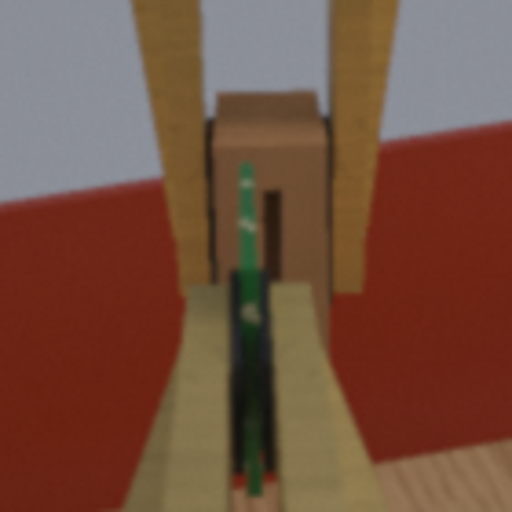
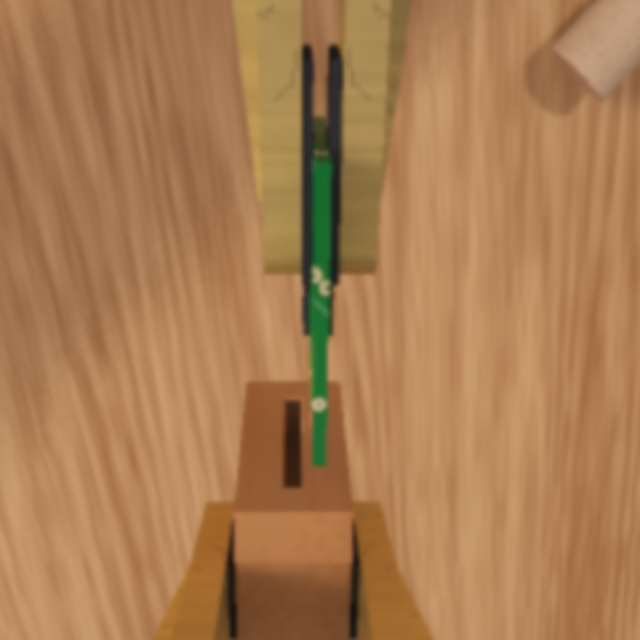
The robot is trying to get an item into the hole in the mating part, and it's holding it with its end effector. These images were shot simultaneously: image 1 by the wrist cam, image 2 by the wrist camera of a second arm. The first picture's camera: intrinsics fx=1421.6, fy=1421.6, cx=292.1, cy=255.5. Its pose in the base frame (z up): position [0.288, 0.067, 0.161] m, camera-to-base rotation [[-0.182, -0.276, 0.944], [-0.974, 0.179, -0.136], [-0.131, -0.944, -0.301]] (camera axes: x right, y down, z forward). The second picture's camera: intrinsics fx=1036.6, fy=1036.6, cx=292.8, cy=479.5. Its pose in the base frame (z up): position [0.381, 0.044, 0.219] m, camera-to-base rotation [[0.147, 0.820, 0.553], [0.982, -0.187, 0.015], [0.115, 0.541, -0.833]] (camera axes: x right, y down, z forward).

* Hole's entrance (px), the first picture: (273, 287)
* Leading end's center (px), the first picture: (248, 262)
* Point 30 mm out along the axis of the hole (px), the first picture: (280, 401)
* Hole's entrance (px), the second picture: (293, 439)
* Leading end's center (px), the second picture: (317, 418)
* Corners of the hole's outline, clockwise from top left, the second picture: (285, 398), (301, 398), (302, 487), (283, 487)
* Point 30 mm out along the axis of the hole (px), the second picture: (293, 202)
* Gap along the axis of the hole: 5.5 mm
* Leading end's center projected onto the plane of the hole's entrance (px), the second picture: (316, 459)
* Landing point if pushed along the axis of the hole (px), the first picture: (248, 245)
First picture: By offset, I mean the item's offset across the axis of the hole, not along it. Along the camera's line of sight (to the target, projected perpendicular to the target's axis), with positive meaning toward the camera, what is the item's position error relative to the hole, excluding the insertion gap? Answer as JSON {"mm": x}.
{"mm": 5.6}
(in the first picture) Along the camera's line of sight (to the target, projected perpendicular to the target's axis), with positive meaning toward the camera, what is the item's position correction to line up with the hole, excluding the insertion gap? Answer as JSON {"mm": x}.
{"mm": -5.6}
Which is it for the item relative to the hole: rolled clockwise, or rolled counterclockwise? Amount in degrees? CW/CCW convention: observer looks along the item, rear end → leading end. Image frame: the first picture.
0°
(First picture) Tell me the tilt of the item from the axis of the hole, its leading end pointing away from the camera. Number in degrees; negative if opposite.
0
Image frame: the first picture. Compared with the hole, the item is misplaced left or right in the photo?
Left
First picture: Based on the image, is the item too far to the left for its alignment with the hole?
Yes
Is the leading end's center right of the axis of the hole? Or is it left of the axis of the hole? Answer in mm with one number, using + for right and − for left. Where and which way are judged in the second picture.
2.9
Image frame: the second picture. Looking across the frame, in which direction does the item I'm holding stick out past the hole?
To the right.
